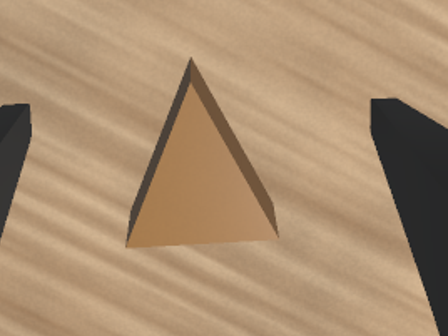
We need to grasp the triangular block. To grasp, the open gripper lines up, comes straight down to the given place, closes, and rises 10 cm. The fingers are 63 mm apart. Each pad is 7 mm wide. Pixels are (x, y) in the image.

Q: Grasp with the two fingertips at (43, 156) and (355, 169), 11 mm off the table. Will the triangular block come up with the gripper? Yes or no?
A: Yes
